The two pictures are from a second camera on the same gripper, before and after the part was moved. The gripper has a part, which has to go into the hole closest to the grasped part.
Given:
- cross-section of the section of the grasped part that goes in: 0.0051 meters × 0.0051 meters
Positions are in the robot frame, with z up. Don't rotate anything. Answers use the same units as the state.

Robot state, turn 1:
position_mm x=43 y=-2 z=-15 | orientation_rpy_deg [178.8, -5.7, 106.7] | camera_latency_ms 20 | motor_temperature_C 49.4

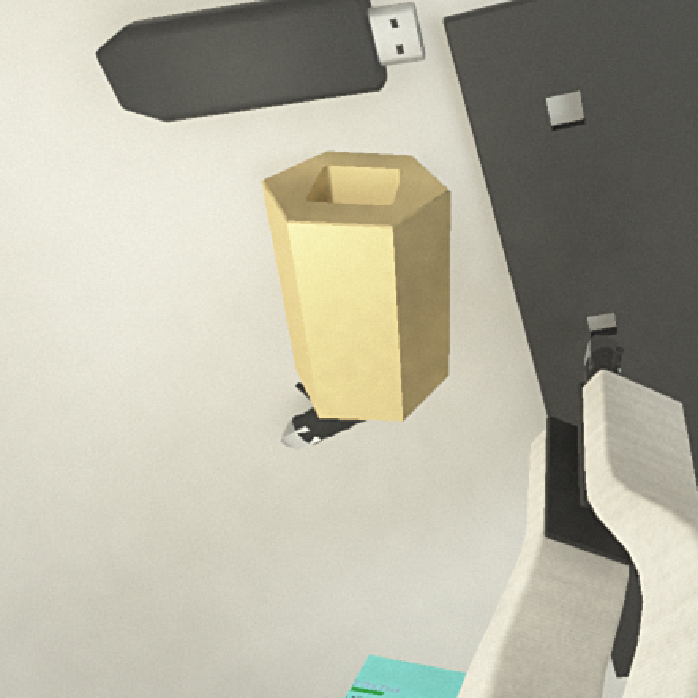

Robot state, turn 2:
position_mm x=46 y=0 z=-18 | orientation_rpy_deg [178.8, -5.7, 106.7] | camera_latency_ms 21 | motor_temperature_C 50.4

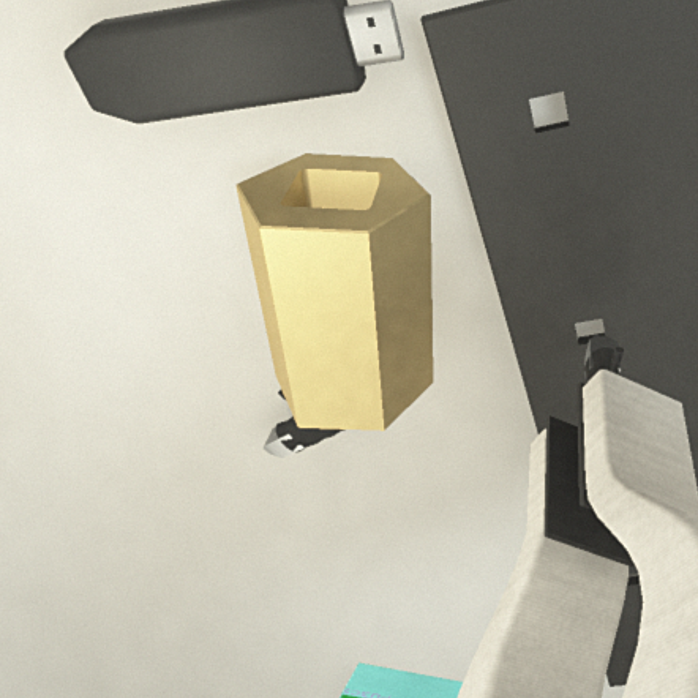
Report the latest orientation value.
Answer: [178.8, -5.7, 106.7]
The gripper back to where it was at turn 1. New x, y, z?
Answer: x=43 y=-2 z=-15
